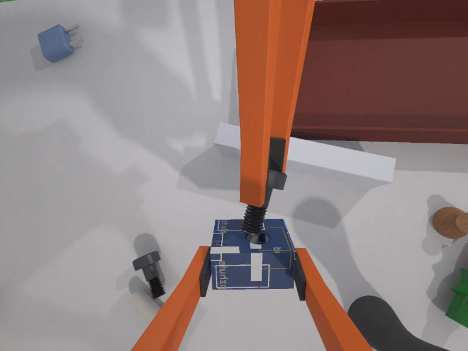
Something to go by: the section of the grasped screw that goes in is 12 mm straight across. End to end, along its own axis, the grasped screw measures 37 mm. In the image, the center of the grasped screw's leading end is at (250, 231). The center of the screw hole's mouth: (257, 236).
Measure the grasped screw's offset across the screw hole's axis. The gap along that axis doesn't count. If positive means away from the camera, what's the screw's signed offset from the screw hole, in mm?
+1.8 mm
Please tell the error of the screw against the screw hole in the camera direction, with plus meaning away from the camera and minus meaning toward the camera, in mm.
+1.8 mm
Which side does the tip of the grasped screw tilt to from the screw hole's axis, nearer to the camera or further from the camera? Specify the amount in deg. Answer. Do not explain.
nearer, 15°
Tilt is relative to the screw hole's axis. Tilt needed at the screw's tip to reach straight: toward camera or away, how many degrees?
Away, 15°
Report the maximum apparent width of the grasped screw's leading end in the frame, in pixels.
20 px
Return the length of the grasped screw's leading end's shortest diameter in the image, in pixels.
6 px
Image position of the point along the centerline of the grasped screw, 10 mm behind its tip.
(254, 214)
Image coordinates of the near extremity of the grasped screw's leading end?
(250, 234)
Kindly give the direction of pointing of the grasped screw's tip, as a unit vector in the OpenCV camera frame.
[-0.25, 0.96, 0.09]
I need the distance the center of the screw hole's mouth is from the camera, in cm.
13.8 cm
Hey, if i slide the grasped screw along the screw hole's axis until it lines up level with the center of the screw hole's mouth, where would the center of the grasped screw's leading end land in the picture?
(250, 234)
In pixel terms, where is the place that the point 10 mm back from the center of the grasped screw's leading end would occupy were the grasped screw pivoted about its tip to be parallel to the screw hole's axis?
(250, 215)
